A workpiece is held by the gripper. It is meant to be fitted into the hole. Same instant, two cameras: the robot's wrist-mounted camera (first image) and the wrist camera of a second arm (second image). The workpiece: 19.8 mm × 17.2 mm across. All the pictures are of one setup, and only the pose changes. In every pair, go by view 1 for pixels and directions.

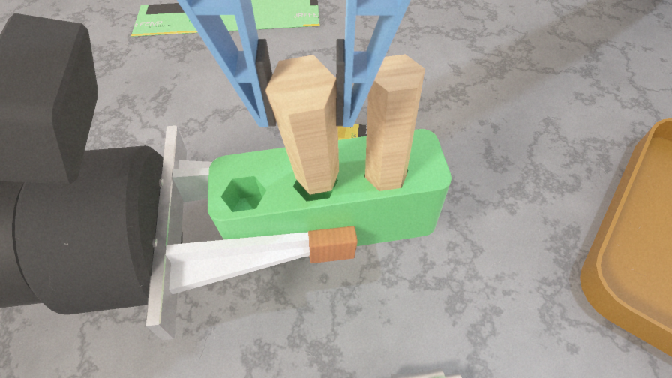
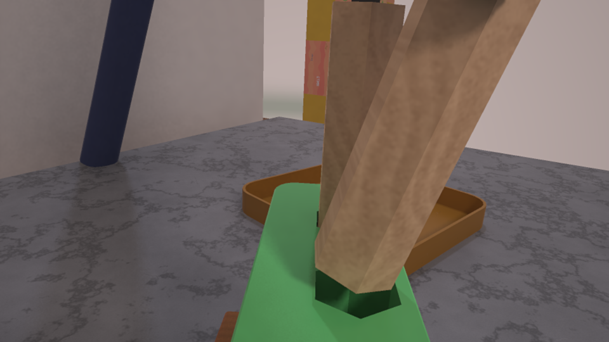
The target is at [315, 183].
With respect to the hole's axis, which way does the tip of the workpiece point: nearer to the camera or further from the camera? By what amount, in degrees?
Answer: 16.4 degrees further

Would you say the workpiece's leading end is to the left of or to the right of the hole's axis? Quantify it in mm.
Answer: 1.4 mm right
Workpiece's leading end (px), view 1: [317, 174]
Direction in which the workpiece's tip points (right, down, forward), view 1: [0.02, 0.29, 0.96]
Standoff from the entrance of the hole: 4.7 mm

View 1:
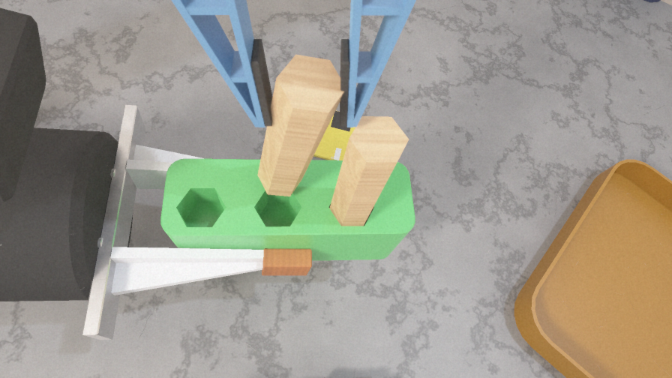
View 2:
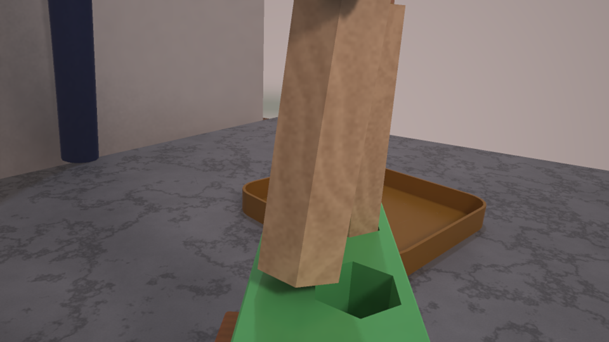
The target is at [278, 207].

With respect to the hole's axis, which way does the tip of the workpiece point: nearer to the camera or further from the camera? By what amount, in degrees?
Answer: 5.7 degrees further

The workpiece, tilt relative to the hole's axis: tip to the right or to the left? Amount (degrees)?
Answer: 6.8 degrees left

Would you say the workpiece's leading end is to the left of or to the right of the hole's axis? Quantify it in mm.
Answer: 1.1 mm right
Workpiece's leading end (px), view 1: [280, 177]
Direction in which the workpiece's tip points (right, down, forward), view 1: [-0.24, 0.31, 0.92]
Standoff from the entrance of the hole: 4.1 mm

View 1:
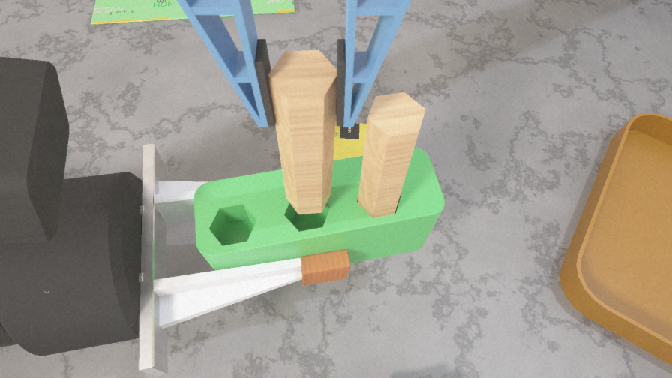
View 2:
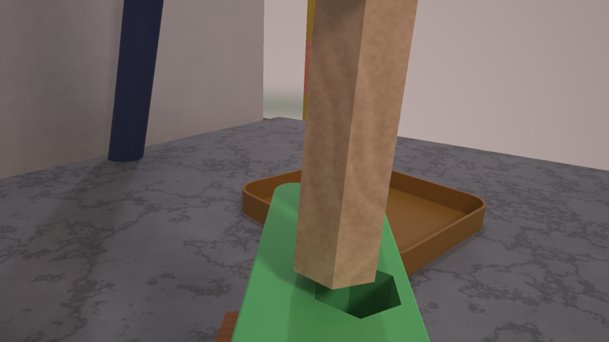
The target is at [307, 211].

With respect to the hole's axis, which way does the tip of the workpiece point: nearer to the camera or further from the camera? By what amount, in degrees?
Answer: 1.6 degrees further

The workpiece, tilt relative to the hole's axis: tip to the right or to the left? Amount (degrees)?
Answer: 1.7 degrees left

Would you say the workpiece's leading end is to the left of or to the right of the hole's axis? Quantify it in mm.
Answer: 1.3 mm right
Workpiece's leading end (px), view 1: [308, 195]
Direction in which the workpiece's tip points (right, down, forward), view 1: [-0.04, 0.46, 0.89]
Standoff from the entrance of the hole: 4.5 mm

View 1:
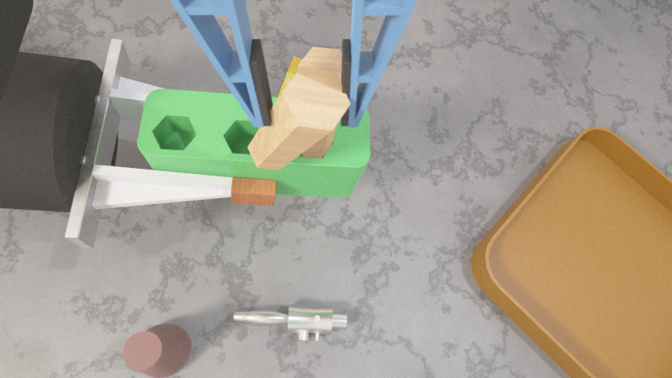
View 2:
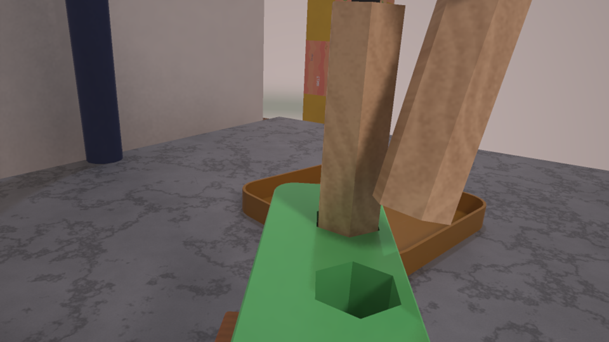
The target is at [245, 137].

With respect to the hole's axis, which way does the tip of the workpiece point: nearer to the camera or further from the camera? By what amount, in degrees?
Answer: 15.4 degrees further

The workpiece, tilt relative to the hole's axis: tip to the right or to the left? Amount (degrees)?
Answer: 9.2 degrees left

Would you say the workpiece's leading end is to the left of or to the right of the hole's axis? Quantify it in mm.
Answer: 10.7 mm right
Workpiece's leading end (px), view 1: [269, 150]
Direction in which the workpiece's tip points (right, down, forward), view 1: [-0.32, 0.10, 0.94]
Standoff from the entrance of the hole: 13.8 mm

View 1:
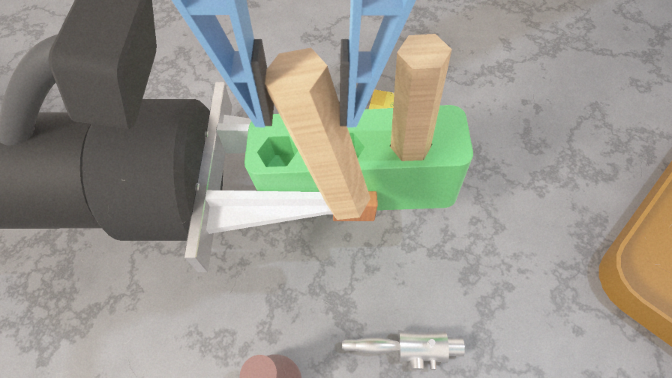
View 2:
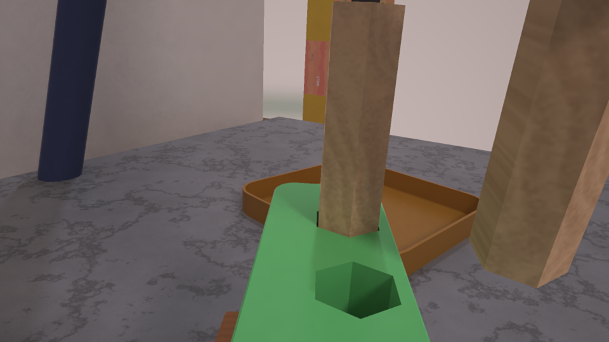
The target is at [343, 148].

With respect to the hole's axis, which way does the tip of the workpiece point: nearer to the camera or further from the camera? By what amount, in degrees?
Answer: 2.6 degrees nearer

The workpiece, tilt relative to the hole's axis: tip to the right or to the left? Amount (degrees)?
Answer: 8.5 degrees right
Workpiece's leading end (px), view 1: [347, 201]
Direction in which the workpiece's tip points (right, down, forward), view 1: [0.22, 0.50, 0.84]
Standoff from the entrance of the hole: 9.2 mm
